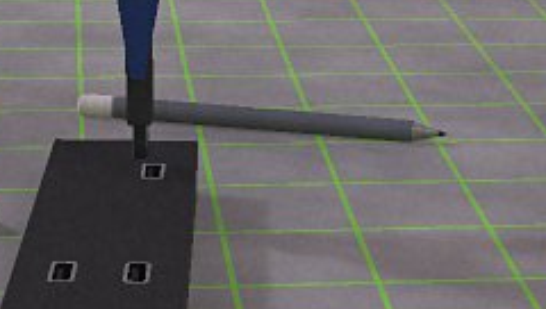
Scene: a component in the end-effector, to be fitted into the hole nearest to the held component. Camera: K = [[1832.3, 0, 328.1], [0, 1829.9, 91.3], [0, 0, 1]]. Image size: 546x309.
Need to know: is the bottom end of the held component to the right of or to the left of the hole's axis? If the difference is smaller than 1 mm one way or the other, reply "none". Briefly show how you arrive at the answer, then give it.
Tip at [141, 154], hole at [152, 170]
Gap along the axis ≈ 5.7 mm
Pushed straight in, it lands at [141, 171]
Its miss has a component of 11.6 px to the left
Scale that way ≈ 3.09 px/mm
Offset = 11.6 / 3.09 = 3.8 mm
=> left

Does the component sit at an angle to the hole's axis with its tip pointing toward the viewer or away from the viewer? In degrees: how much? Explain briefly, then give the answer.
If it were straight, the component would be seen about 71° from end-on
It's seen about 73° from end-on
Its top leans 73 - 71 = 2° away from the viewer, so its tip points toward the viewer
=> 2° toward

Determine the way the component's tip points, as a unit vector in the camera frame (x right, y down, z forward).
[-0.01, 0.96, 0.26]
